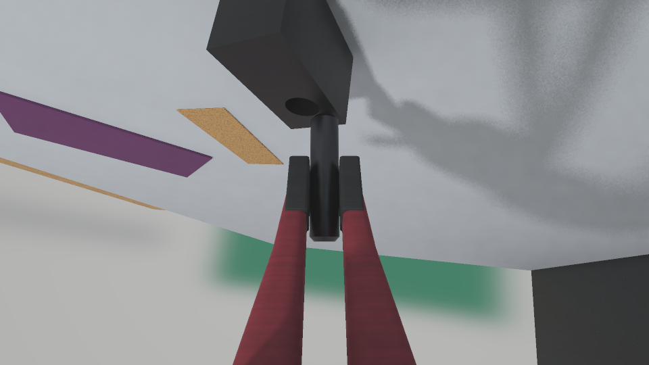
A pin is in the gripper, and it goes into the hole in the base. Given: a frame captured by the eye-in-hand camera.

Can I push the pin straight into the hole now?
No. Swing the pin's tail end 7° left and 4° towards the camera, pivoting on its tip. Shift the pin 11.3 mm left and 1.2 mm towards the camera. Then push it straight in.

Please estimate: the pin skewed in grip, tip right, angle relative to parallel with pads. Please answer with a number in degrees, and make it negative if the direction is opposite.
0
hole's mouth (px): [302, 107]
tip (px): [324, 117]
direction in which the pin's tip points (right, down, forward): [0.00, -0.98, 0.21]
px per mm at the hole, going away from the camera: 1.0
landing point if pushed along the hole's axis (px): [325, 112]
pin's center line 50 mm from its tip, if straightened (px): [310, 218]
